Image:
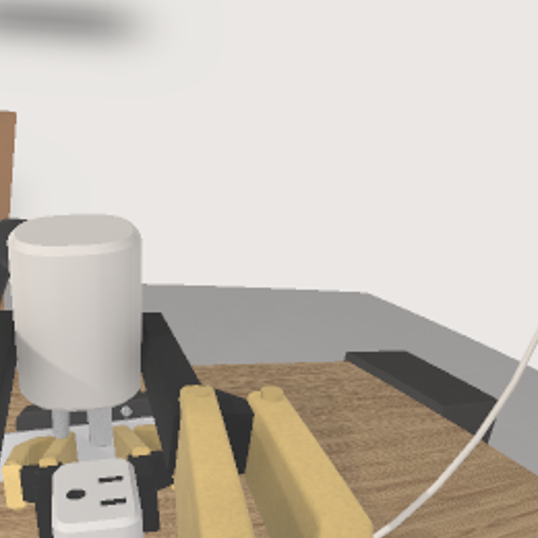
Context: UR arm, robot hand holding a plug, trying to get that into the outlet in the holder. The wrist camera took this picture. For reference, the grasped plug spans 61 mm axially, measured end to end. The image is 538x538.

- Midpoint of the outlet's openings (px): x=95, y=492
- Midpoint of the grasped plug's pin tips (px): x=81, y=434
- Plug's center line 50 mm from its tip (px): x=75, y=270
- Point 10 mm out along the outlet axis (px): x=91, y=464
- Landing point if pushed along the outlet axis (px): x=89, y=492
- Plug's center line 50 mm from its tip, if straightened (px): x=59, y=265

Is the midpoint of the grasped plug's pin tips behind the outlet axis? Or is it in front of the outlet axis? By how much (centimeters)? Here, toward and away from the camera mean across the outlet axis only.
Behind, 0.05 cm

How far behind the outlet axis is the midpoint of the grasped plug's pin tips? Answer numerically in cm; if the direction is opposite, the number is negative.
0.05

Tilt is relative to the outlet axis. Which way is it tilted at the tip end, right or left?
left

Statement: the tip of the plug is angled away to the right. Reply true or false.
false

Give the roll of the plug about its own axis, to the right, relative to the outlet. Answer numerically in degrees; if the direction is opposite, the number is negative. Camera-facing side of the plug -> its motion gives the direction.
0

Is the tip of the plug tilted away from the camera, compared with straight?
Yes

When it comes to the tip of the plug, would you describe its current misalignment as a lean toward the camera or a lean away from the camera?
Away
